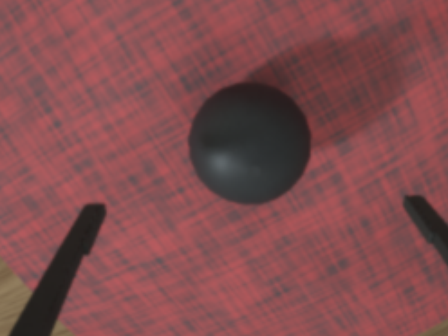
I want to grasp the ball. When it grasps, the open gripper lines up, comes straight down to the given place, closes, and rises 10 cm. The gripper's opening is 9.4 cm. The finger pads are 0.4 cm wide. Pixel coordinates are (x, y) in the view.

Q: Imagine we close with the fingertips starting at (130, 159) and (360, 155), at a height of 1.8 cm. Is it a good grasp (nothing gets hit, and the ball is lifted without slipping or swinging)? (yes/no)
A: yes
